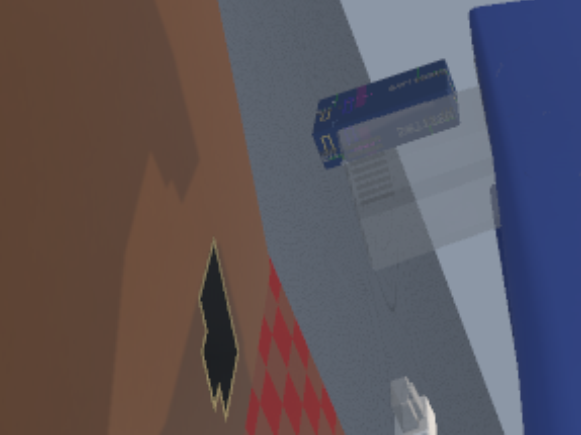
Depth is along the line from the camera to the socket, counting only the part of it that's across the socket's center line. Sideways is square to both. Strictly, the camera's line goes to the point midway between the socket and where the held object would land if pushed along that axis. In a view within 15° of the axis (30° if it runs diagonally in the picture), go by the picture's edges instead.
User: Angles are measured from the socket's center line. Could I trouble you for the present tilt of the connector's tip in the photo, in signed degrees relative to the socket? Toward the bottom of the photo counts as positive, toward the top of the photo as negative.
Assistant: +10°
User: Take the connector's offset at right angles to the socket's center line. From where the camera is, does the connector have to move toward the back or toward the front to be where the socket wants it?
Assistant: front
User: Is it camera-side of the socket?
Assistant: No.
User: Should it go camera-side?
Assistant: Yes.
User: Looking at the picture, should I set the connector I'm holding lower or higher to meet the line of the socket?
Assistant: lower
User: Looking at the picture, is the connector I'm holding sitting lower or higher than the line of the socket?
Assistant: higher
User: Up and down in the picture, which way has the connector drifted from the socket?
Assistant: Up
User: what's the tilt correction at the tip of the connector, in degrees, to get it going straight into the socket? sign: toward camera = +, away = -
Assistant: -5°
